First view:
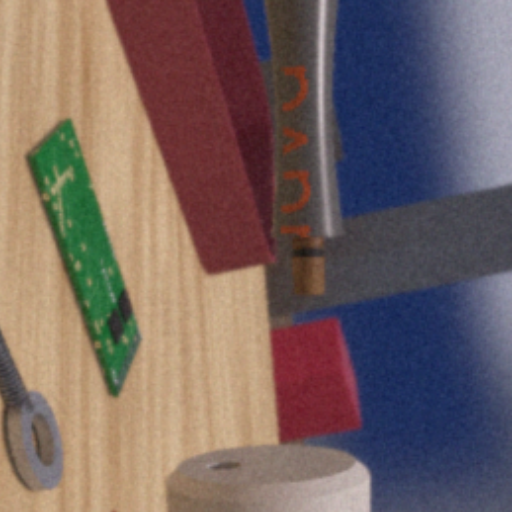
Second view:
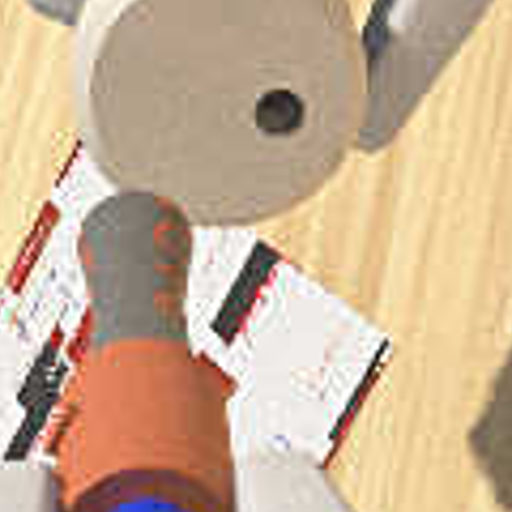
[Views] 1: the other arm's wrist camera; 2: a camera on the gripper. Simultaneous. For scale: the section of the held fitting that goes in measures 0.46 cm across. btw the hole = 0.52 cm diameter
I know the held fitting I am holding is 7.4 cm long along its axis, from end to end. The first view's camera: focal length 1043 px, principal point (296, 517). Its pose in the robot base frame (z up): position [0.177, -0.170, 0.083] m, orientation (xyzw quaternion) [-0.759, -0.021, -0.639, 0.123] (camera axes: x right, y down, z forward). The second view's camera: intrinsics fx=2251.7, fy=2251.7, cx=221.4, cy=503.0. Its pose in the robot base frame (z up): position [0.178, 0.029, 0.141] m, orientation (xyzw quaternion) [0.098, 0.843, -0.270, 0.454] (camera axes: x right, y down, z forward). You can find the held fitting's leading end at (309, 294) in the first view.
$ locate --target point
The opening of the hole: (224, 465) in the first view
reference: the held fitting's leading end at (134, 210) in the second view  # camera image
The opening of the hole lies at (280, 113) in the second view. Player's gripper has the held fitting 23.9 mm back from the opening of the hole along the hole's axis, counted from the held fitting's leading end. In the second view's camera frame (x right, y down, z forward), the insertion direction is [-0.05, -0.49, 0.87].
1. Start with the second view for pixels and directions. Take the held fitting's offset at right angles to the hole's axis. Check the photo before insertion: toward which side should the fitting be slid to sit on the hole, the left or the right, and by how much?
The right, 15.1 mm
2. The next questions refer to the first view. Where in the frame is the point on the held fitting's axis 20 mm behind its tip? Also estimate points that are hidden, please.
(305, 151)
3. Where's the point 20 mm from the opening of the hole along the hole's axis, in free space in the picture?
(217, 328)
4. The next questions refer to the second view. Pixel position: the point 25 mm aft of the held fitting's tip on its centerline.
(138, 324)
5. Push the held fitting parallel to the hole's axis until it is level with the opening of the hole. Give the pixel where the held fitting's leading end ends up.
(130, 122)
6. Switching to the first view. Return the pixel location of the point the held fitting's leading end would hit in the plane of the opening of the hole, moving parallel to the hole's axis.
(313, 452)
